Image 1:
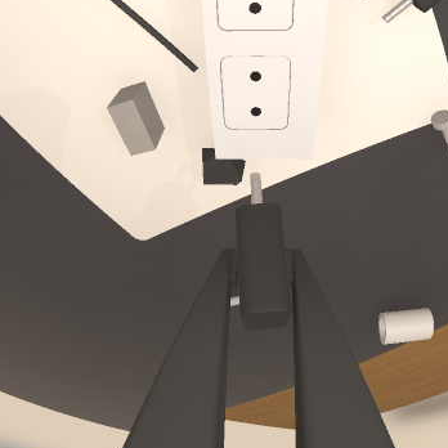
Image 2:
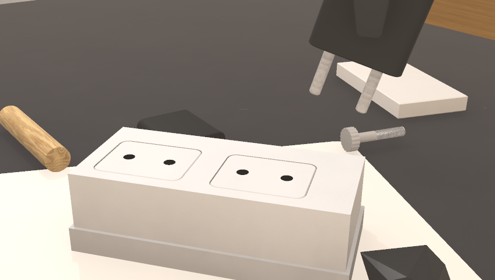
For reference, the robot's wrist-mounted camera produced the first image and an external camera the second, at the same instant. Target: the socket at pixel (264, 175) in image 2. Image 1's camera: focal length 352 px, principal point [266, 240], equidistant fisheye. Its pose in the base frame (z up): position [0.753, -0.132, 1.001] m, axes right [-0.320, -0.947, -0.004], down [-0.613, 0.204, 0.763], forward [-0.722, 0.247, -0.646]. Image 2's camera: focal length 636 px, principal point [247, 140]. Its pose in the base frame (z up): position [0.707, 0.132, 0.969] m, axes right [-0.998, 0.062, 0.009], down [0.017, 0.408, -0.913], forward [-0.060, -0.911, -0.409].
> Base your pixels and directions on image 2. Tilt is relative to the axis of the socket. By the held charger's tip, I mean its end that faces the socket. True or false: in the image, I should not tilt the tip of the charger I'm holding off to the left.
True
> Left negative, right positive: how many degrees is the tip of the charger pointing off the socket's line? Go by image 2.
-17°
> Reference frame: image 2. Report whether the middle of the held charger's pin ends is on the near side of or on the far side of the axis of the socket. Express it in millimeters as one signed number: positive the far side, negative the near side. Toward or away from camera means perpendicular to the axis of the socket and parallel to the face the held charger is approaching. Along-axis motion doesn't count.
-4.5
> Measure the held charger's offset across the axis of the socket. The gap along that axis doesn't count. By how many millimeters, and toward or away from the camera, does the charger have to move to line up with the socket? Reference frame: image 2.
4.5 mm away from the camera.
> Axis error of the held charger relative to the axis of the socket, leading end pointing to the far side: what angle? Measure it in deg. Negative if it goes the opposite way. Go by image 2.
-2
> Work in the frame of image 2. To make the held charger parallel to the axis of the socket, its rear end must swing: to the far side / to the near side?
Near side
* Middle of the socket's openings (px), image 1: [255, 94]
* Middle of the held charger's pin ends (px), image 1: [255, 186]
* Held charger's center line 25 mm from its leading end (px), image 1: [259, 237]
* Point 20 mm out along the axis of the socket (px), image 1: [254, 114]
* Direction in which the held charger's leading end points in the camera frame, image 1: [-0.08, -0.91, 0.40]
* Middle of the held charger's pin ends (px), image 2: [337, 102]
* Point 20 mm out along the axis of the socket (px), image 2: [265, 131]
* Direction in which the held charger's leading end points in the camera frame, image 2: [-0.30, 0.87, 0.38]
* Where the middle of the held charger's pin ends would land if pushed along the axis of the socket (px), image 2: [331, 183]
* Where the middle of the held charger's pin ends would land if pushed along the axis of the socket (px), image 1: [257, 142]
